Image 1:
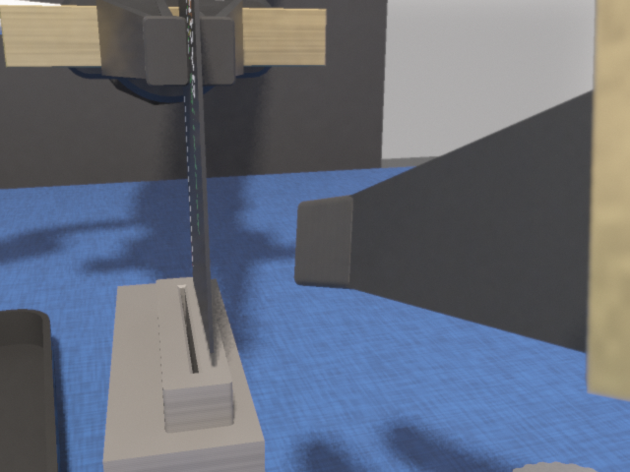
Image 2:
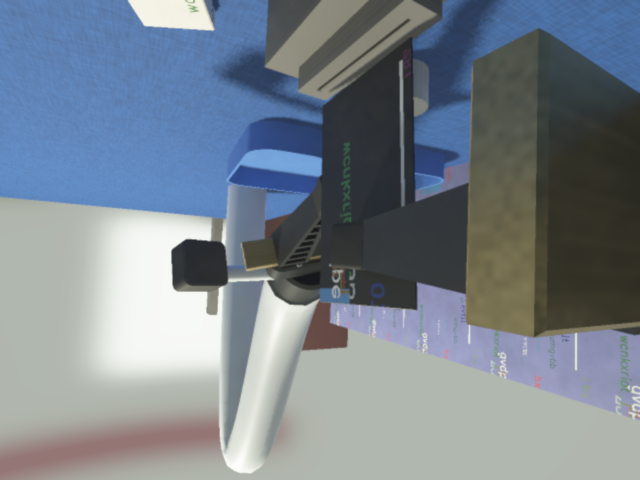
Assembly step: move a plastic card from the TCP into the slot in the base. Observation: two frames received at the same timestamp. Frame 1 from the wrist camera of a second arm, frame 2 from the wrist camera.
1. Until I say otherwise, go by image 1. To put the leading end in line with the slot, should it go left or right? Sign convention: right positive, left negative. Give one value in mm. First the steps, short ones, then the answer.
Leading end at (201, 312), slot at (188, 322)
Gap along the axis ≈ 3.7 mm
Pushed straight in, it lands at (202, 325)
Its miss has a component of 14.4 px right
Scale that way ≈ 3.89 px/mm
Offset = 14.4 / 3.89 = 3.7 mm
=> -3.7
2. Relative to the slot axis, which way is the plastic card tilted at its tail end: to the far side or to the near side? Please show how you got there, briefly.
If it were straight, the plastic card would be seen about 67° from end-on
It's seen about 70° from end-on
Its tail end leans 70 - 67 = 3° to the far side, so its leading end points to the near side
=> Far side
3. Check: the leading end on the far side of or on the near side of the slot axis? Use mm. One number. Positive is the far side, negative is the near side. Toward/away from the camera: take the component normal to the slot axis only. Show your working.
Image 1: leading end at (201, 312), slot at (188, 322)
Image 2: leading end at (360, 76), slot at (356, 61)
Let g be the gap along the axis, d the offset away from image 1's camera, and s the offset to the right in image 1
s ≈ 3.7 mm
In image 1 it looks 2.5 mm out along the axis: 0.91 g + 0.41 d = 2.5
In image 2 it looks 5.2 mm out along the axis: 0.86 g - 0.39 d + 0.31 s = 5.2
Solving: g = 3.7 mm, d = -2.2 mm
=> -2.2
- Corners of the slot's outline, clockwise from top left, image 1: (179, 287), (184, 286), (198, 369), (192, 370)
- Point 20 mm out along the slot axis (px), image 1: (184, 250)
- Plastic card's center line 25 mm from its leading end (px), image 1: (197, 218)
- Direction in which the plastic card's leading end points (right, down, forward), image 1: [0.00, 0.97, 0.24]
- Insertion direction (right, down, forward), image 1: [-0.01, 0.96, 0.30]
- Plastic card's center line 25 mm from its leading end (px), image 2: (360, 139)
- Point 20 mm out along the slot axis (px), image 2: (354, 113)
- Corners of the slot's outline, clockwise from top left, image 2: (319, 89), (405, 21), (409, 23), (321, 89)
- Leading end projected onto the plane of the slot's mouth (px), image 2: (360, 67)
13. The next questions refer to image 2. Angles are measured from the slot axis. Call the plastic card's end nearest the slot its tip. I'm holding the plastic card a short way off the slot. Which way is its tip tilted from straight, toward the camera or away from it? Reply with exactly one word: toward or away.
away
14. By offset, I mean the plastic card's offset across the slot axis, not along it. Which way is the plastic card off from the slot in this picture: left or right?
right
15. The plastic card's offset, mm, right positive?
1.5 mm
